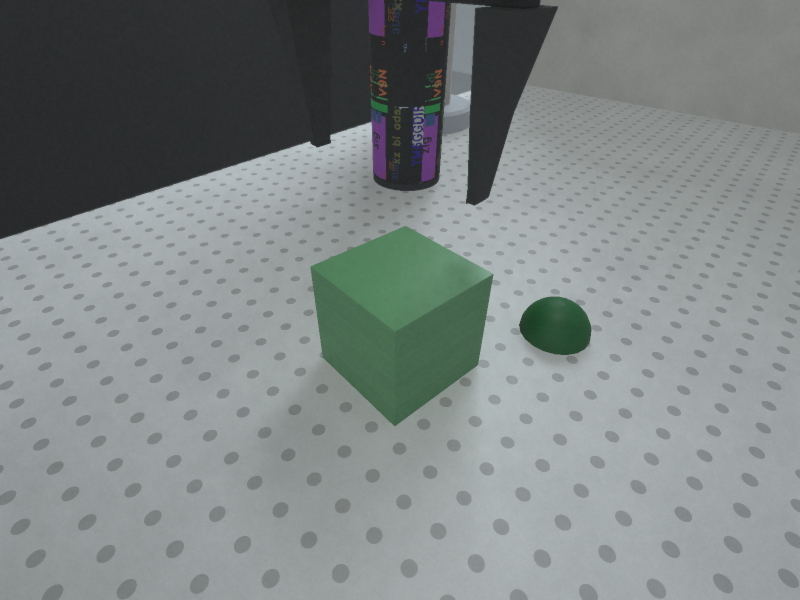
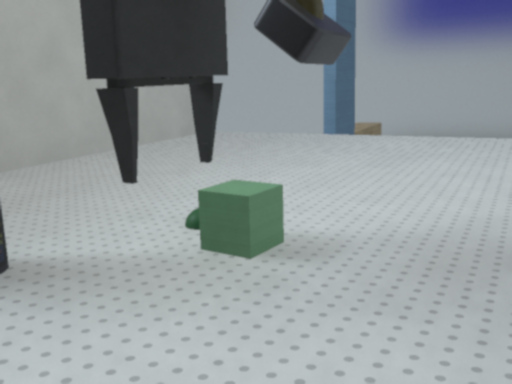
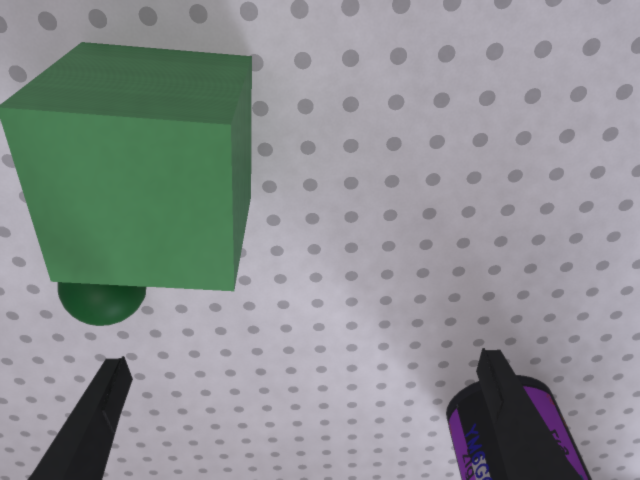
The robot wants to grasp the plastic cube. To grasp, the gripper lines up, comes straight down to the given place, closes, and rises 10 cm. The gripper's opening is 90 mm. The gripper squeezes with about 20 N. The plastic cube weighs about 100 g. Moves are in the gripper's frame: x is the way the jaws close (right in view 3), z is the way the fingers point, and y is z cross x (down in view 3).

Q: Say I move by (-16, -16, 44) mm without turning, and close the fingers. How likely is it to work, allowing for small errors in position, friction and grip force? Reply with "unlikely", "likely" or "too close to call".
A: unlikely
